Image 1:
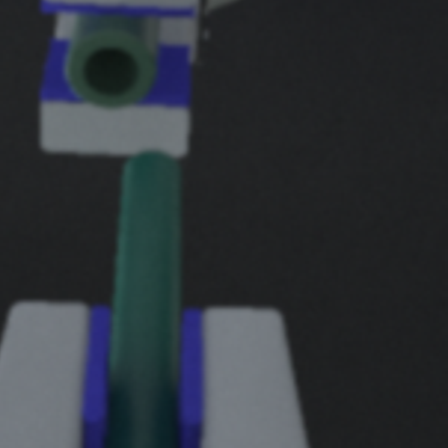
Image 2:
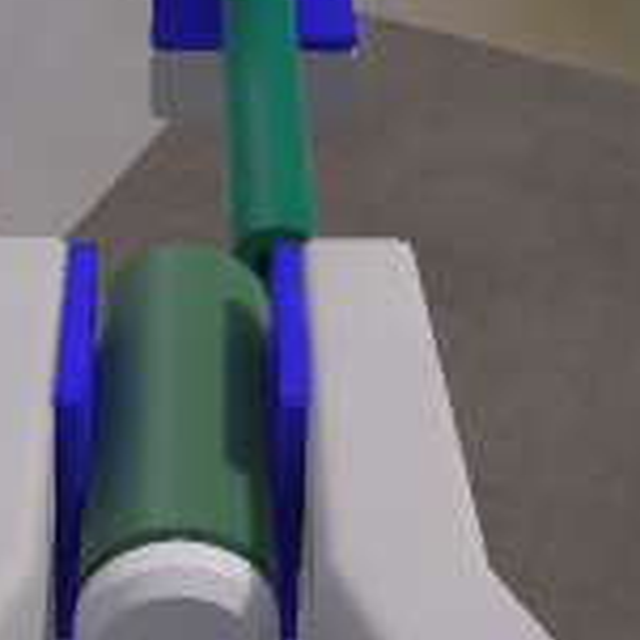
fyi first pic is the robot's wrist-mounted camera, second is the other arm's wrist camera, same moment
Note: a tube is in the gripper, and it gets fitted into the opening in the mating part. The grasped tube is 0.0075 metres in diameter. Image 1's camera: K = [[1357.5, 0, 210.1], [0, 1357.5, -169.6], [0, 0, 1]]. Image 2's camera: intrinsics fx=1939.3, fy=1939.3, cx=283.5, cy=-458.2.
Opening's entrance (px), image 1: (111, 71)
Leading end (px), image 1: (152, 173)
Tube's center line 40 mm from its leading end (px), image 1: (143, 399)
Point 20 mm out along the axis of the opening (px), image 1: (100, 157)
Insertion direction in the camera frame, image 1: [0.00, -0.36, 0.93]
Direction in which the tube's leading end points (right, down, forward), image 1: [-0.02, -0.35, 0.94]
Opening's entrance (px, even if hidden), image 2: (183, 308)
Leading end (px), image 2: (275, 263)
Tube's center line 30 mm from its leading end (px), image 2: (260, 52)
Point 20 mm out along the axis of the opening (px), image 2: (187, 140)
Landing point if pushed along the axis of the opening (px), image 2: (279, 377)
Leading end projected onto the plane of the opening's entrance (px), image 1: (155, 119)
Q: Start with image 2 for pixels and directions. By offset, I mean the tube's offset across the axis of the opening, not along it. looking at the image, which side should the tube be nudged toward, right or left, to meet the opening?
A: left
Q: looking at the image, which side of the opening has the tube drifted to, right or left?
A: right
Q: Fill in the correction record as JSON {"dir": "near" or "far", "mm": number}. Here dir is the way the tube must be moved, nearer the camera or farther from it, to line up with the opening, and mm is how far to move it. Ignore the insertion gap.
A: {"dir": "near", "mm": 6.7}
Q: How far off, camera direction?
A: 6.7 mm too far from the camera.
